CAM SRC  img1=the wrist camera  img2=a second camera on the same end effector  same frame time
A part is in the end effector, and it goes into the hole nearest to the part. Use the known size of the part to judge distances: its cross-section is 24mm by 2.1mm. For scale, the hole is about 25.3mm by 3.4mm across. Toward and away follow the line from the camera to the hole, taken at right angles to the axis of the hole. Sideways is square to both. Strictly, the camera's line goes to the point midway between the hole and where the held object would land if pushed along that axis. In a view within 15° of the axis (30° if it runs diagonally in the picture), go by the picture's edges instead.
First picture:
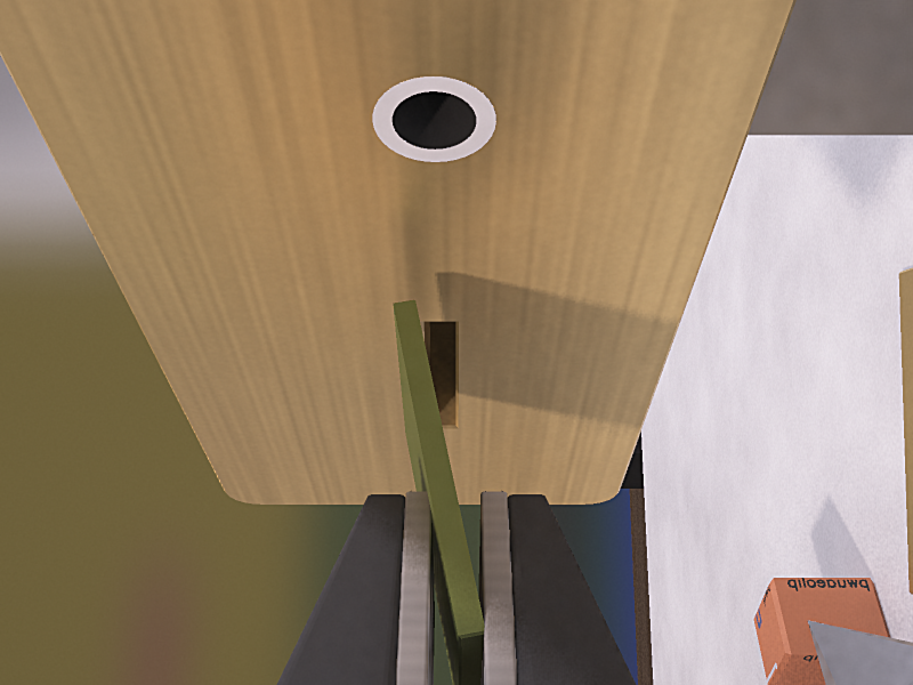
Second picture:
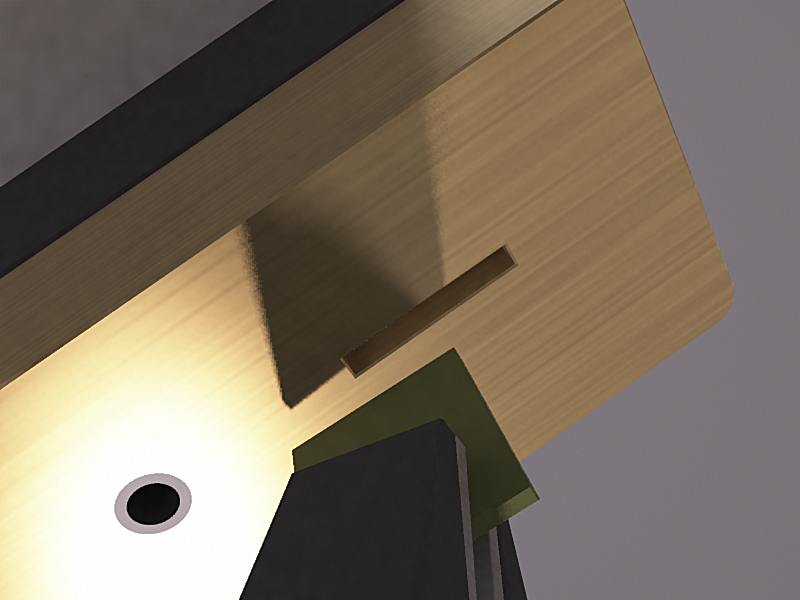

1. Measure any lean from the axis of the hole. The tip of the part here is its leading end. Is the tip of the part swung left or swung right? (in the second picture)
It's swung right.
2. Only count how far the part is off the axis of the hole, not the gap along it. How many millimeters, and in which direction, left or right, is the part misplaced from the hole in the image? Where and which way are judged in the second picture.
12.2 mm, left
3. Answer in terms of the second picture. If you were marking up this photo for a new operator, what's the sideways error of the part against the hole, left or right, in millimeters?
Left, 12.2 mm
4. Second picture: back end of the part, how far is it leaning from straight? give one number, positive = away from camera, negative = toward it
-11°
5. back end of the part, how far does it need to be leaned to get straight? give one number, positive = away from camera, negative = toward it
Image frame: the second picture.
+11°
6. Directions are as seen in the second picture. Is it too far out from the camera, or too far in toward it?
Too far out from the camera, 3.3 mm.
